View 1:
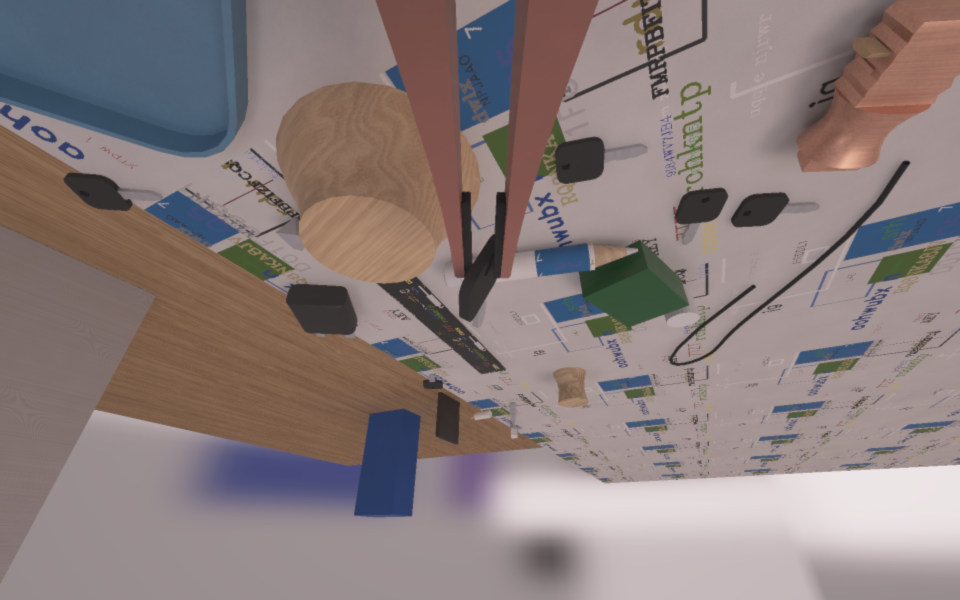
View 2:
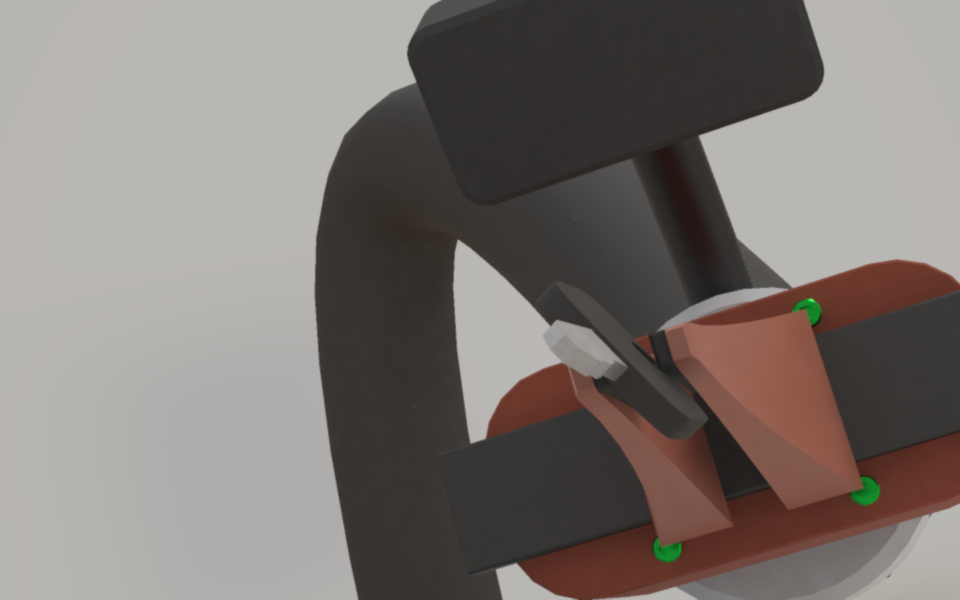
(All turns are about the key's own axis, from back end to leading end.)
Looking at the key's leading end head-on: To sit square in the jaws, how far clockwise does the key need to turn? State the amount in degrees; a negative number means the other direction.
27
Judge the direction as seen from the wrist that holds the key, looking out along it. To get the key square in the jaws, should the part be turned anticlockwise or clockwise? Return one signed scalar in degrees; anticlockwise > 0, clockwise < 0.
27
